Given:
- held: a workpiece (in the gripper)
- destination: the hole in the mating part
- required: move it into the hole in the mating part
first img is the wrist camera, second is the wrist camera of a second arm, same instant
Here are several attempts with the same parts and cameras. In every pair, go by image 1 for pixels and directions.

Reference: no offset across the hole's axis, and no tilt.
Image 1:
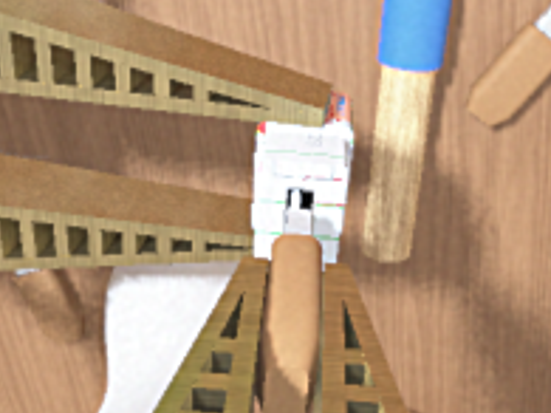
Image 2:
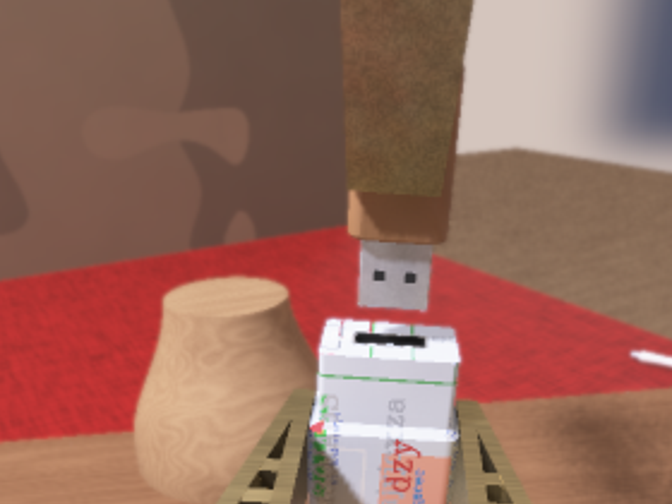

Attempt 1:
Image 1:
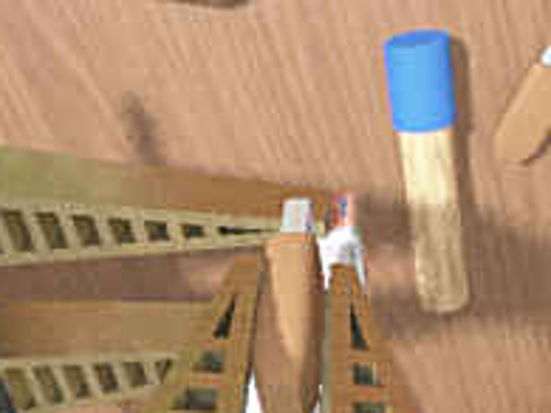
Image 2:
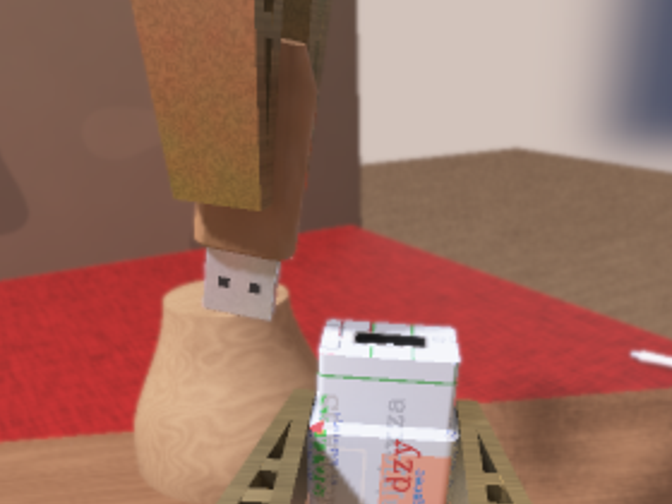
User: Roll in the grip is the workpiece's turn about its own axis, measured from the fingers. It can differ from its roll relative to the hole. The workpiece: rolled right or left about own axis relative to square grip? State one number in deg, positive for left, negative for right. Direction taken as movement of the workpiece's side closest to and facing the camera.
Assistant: +13.0
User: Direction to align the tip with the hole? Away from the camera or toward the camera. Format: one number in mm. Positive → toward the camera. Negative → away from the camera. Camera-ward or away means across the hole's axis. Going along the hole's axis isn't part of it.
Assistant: -27
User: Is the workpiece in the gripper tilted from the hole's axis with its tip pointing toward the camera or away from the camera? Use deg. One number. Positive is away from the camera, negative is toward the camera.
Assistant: -8.2
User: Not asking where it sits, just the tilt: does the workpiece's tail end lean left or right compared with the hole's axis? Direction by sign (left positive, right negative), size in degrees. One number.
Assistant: +1.7
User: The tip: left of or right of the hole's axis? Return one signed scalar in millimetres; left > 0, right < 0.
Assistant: +4
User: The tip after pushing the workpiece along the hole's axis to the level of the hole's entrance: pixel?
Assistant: [303, 215]

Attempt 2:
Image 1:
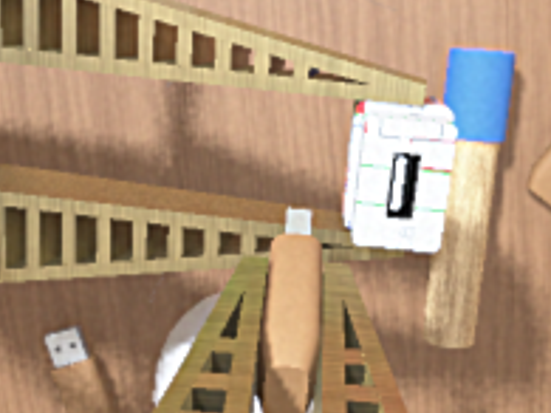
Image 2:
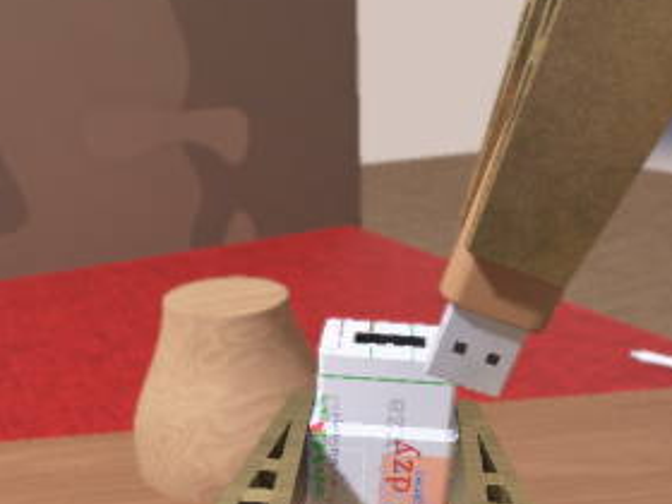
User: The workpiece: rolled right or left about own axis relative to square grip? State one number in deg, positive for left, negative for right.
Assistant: 0.0
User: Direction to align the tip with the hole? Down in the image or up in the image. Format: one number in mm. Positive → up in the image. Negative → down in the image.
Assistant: +9
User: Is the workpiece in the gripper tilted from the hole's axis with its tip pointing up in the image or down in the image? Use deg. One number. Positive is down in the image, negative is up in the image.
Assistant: -16.0
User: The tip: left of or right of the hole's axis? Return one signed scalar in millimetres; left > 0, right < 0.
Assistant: +20
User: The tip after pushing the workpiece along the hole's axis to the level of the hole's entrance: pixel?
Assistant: [297, 233]

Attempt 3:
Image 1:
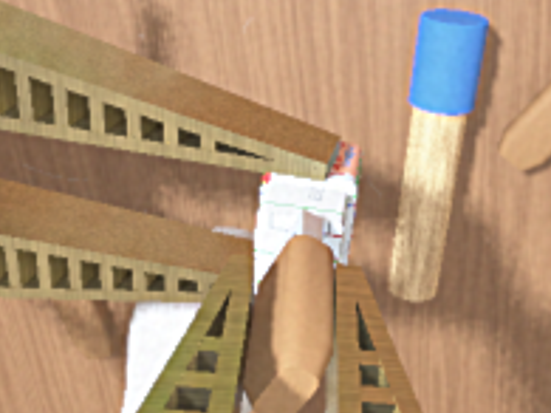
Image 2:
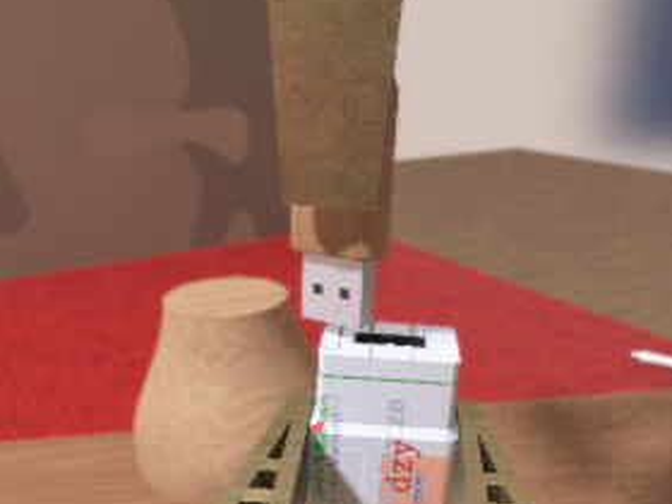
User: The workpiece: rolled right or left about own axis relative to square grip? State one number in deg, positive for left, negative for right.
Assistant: -26.5
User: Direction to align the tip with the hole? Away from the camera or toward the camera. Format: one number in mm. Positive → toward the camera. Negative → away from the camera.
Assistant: -10
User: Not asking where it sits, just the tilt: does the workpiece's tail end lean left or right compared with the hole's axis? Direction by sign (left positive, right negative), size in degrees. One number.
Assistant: -5.5
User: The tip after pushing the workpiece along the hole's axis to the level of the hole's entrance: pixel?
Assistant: [299, 228]

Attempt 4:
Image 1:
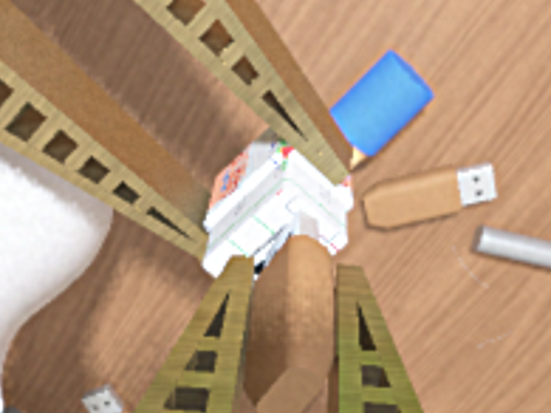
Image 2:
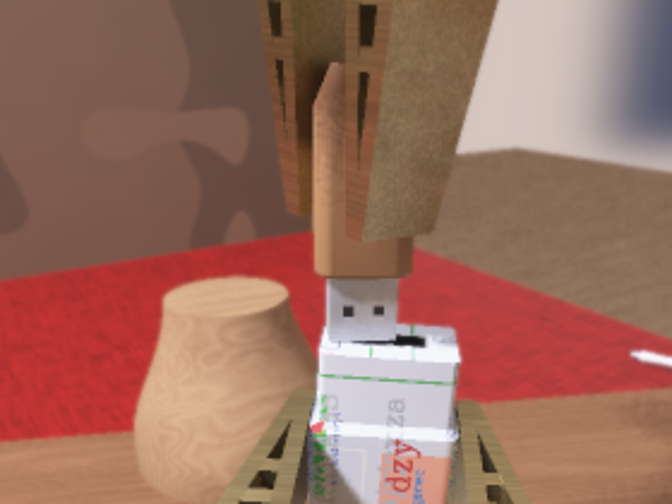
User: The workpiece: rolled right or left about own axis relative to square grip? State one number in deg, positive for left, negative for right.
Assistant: -28.9
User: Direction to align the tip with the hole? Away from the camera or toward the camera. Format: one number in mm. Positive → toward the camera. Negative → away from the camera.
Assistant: -4
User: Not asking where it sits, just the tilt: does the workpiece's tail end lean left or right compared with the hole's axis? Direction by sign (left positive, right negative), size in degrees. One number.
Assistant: -1.6
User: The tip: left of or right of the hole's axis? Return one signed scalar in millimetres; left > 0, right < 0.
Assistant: -3
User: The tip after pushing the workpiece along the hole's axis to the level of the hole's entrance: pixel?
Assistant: [291, 235]
